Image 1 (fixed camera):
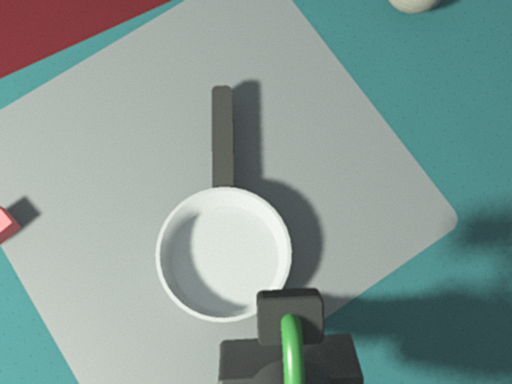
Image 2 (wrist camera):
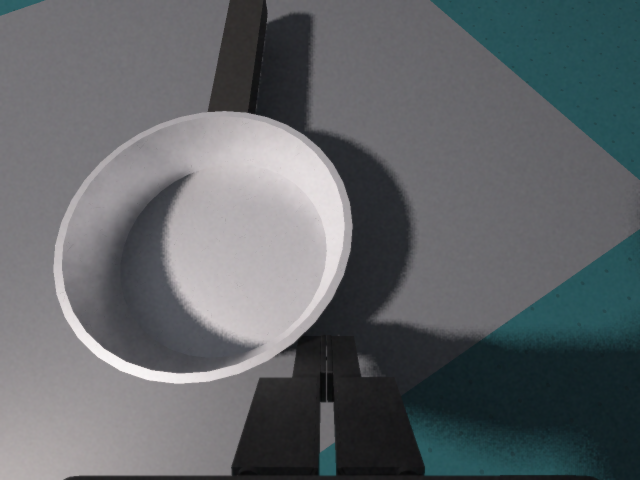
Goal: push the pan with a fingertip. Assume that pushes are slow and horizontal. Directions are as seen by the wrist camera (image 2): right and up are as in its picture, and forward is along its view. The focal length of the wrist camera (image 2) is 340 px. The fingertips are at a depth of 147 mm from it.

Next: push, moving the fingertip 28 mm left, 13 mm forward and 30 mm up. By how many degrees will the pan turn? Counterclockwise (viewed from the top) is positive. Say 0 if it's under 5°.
0
